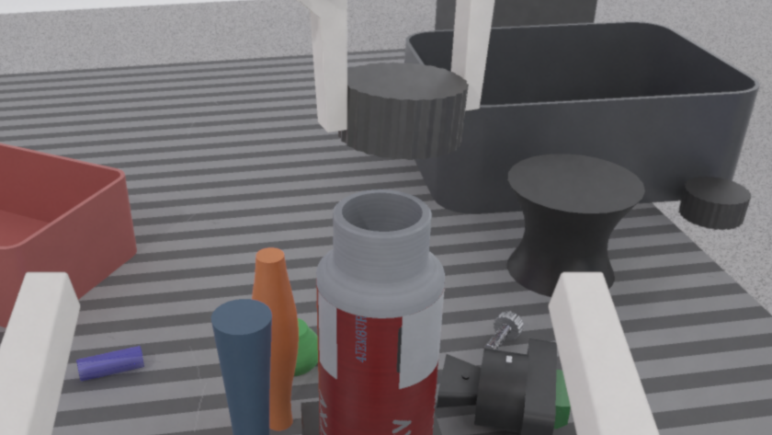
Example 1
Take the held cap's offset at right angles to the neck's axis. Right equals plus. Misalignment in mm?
5 mm
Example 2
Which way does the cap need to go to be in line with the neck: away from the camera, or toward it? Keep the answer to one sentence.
It needs to go toward the camera.
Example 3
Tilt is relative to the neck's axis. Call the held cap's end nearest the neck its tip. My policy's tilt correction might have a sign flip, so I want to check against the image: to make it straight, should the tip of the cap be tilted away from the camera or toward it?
The tip should be tilted away from the camera.
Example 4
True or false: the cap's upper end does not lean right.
false
